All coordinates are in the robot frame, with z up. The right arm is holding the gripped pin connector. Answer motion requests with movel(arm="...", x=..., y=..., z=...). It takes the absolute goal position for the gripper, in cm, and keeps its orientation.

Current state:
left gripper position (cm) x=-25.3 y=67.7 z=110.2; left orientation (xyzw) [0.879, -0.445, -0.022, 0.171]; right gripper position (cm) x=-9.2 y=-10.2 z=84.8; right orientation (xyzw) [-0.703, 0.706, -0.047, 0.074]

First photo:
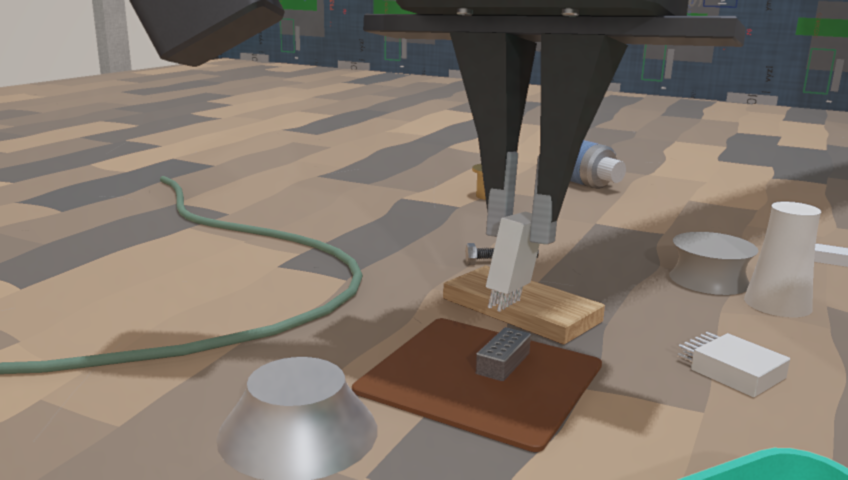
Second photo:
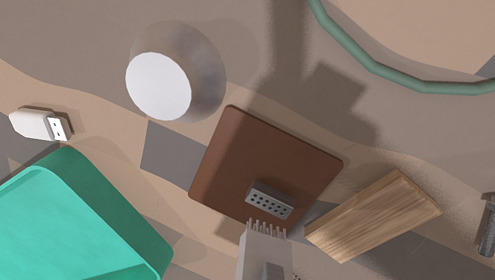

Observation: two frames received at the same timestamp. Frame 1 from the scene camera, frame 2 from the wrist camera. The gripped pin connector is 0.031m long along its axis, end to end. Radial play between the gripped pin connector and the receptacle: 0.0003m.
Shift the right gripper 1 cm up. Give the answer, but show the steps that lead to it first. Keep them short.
Now at x=-9.2 y=-10.2 z=84.8
Move by x=0.0 y=0.0 z=1.0
x: -9.2 + 0.0 = -9.2
y: -10.2 + 0.0 = -10.2
z: 84.8 + 1.0 = 85.8
Final answer: movel(arm="right", x=-9.2, y=-10.2, z=85.8)
